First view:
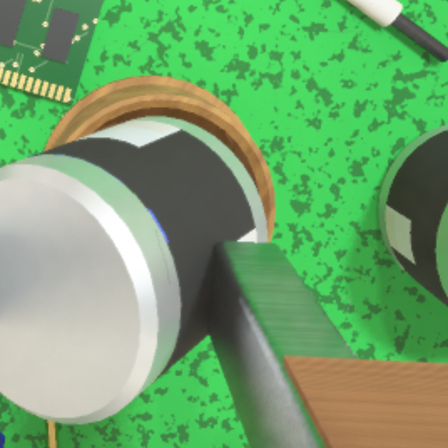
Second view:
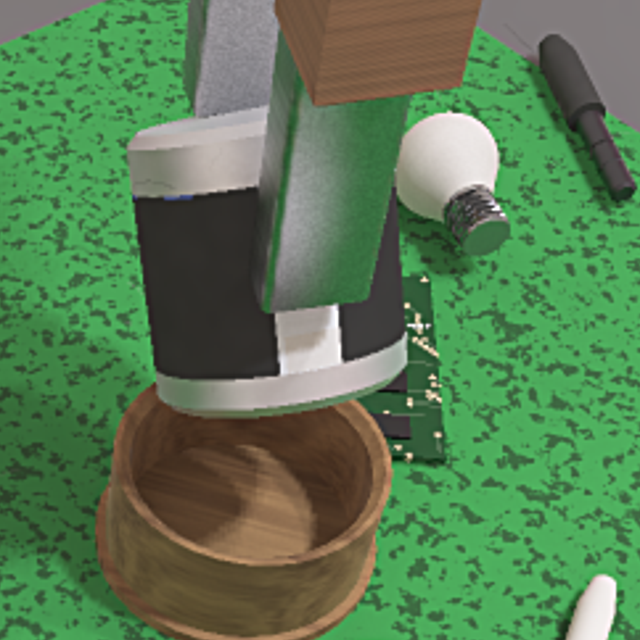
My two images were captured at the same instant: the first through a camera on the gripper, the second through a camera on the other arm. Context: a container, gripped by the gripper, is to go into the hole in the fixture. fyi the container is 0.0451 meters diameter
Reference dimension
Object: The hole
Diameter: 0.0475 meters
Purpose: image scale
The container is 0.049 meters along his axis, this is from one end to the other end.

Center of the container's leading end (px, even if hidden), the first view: (170, 220)
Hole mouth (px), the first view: (159, 210)
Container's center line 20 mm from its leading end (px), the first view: (121, 248)
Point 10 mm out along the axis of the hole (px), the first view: (164, 220)
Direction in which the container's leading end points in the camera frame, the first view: [0.56, -0.14, 0.82]
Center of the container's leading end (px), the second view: (281, 386)
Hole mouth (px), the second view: (252, 456)
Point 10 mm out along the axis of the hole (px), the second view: (260, 421)
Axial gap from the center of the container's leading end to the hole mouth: 19.1 mm
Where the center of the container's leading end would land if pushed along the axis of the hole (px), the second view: (264, 456)
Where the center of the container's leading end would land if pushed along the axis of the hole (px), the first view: (160, 199)
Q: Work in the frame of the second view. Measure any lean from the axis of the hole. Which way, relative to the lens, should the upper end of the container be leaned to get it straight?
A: Toward the lens
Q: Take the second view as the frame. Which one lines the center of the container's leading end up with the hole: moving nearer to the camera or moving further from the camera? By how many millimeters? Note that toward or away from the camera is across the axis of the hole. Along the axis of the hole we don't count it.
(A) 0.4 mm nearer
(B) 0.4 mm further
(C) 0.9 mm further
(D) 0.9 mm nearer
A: D
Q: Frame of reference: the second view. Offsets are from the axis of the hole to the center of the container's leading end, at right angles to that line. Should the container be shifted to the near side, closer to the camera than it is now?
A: Yes
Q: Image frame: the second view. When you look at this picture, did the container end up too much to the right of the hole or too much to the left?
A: right
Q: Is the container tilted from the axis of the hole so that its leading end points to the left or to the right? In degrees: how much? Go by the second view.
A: 18.2 degrees right
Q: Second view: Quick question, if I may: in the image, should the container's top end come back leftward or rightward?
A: It should come back 18.2° rightward.
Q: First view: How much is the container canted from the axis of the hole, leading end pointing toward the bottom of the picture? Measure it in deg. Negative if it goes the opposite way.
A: -4.0
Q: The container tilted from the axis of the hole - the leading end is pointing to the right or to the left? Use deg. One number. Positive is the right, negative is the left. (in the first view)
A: 34.5
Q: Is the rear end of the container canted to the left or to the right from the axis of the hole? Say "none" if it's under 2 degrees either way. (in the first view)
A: Left
